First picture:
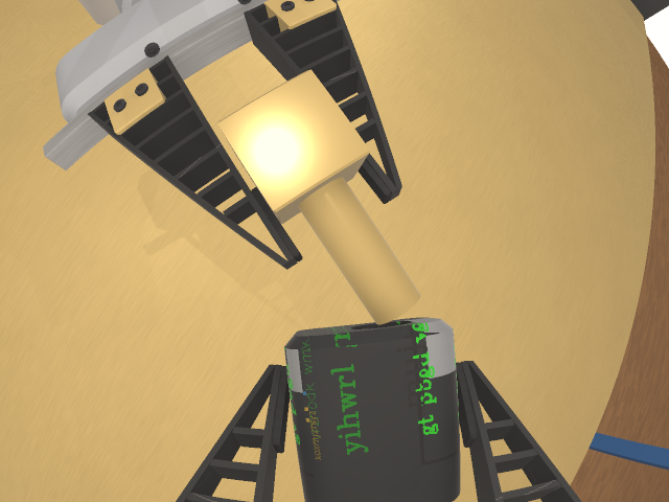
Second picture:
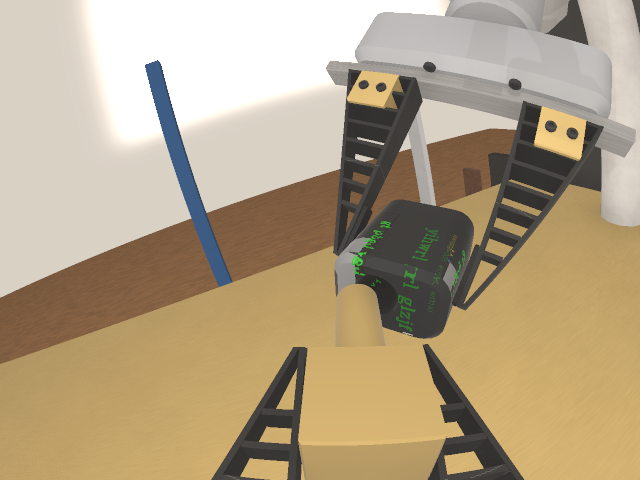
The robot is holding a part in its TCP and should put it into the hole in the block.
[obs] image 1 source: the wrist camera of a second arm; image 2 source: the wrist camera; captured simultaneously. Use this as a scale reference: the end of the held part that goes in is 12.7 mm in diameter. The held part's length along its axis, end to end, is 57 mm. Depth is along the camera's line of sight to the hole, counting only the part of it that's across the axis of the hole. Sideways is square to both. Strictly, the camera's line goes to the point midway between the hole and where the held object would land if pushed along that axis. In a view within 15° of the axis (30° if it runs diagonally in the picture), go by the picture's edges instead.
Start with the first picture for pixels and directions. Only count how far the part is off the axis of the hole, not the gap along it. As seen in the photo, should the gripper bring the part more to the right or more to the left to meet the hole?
It should bring it more to the left.
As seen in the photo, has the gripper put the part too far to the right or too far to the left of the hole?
It has put it too far to the right.
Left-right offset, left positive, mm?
-4.4 mm
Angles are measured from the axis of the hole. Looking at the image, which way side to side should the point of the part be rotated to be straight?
Left
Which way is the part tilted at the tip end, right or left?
Right
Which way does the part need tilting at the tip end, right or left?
Left
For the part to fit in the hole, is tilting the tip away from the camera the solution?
No
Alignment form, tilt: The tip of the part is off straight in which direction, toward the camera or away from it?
The tip is off straight by 14° away from the camera.
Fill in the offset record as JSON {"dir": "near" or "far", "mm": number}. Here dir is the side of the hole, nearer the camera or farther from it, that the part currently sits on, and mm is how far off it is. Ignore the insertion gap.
{"dir": "far", "mm": 2.6}
